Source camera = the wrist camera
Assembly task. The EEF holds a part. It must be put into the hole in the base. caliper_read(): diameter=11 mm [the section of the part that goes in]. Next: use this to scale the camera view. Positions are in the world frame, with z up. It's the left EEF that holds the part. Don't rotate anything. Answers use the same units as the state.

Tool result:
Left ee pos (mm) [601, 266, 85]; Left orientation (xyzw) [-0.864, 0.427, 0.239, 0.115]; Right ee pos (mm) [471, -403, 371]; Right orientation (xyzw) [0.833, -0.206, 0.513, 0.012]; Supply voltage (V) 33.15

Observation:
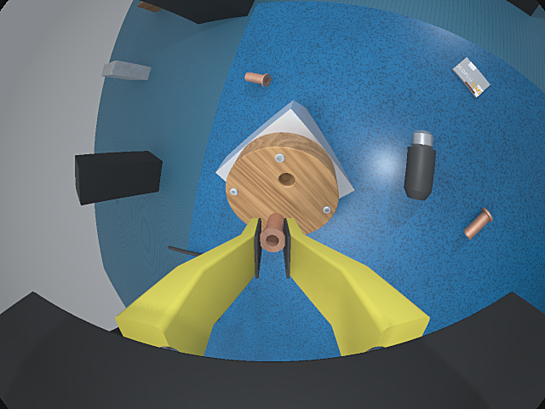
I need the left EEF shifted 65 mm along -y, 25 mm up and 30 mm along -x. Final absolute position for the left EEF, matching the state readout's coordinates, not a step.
[571, 201, 110]
